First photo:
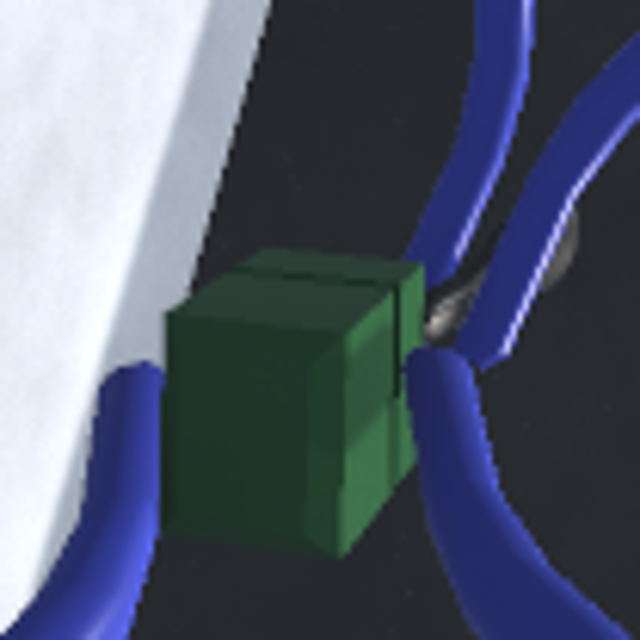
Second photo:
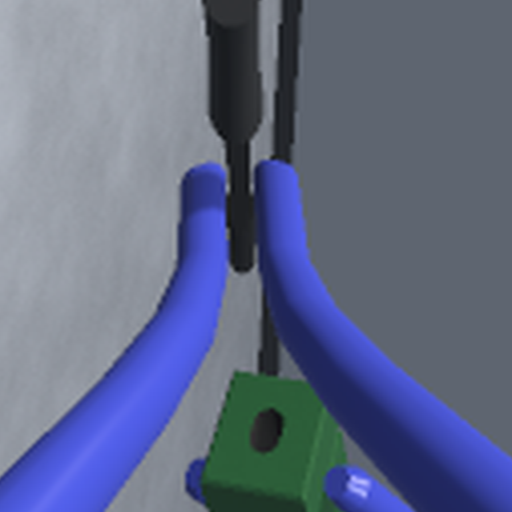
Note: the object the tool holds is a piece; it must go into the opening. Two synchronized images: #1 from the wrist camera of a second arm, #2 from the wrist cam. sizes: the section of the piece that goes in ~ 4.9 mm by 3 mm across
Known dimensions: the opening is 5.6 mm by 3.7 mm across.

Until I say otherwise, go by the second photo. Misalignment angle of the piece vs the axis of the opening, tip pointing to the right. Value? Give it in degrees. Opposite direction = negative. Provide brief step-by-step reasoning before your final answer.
Tip at (242, 263)
30 mm back along its center line: (234, 63)
If it were straight, that would be at (193, 59)
The difference has a component of 37.9 px to the right
At about 10.3 px/mm, that's 37.9 / 10.3 = 3.7 mm
Its back end leans asin(3.7 / 30) = 7° that way, so its tip points to the left
Answer: -7

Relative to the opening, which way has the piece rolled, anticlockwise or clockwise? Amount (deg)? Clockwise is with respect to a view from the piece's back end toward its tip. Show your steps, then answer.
Across its tip, its midline runs from (233, 263) to (251, 262)
Matched to the opening, that would run from (234, 261) to (251, 264)
So it's rolled about 18° anticlockwise
Answer: Anticlockwise, 18°

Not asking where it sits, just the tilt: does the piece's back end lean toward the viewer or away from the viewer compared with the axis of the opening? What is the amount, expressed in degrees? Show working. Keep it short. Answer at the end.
If it were straight, the piece would be seen about 40° from end-on
It's seen about 37° from end-on
Its back end leans 40 - 37 = 3° toward the viewer, so its tip points away from the viewer
Answer: Toward, 3°

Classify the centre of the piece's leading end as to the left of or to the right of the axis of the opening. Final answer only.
Right

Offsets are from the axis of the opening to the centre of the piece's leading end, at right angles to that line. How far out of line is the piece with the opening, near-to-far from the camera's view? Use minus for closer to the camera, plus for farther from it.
+3.3 mm

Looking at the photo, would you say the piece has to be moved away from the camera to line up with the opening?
No
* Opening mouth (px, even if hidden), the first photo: (342, 349)
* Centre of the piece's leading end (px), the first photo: (418, 322)
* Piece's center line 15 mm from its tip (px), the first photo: (473, 289)
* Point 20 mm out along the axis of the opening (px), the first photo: (404, 292)
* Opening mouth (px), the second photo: (266, 430)
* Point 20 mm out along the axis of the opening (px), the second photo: (239, 322)
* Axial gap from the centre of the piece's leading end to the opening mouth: 25.1 mm
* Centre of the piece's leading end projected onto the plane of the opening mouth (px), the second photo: (275, 401)
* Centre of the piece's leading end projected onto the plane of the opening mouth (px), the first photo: (342, 399)
